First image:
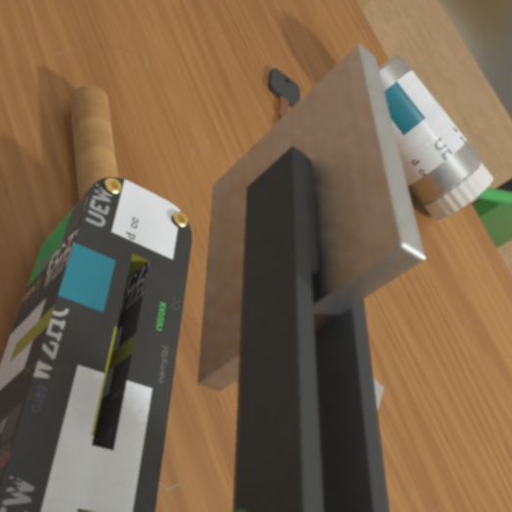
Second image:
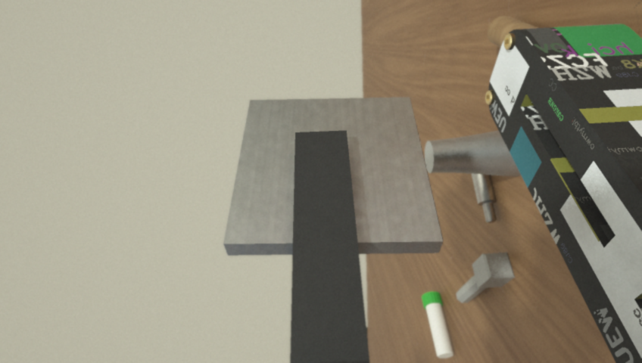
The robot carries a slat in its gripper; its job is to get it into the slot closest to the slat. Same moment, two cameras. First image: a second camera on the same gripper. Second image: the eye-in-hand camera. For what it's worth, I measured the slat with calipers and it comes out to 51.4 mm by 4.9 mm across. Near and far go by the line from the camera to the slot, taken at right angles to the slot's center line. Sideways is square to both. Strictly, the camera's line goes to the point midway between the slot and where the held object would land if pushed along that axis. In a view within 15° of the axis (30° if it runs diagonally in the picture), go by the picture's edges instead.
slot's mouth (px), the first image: (124, 341)
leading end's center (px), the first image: (215, 275)
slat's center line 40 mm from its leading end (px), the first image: (349, 163)
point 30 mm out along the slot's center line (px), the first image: (191, 288)
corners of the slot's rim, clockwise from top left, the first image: (132, 253), (149, 261), (113, 450), (91, 445)
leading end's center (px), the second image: (422, 164)
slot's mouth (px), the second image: (559, 160)
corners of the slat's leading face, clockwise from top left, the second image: (410, 97), (443, 241), (439, 253), (408, 109)
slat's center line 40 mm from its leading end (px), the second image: (272, 166)
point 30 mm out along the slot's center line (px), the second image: (448, 166)
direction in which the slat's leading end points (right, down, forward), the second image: [1.00, -0.01, -0.02]
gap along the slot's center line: 37 mm
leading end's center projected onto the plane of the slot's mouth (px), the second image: (561, 156)
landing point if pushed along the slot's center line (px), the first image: (128, 342)
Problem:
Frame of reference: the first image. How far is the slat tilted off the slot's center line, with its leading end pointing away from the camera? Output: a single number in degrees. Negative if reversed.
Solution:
-2.6
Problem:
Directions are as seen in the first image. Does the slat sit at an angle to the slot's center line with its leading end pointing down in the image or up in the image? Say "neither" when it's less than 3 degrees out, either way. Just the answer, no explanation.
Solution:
neither
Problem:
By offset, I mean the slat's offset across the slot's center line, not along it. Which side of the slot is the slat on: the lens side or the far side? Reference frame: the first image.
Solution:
the far side
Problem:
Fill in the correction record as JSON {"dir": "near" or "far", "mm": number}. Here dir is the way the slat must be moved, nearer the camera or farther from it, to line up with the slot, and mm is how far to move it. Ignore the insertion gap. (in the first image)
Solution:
{"dir": "near", "mm": 1}
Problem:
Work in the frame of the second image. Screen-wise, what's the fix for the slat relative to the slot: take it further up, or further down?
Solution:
Take it further down on the screen.
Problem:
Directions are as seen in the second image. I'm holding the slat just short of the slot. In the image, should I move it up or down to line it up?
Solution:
down
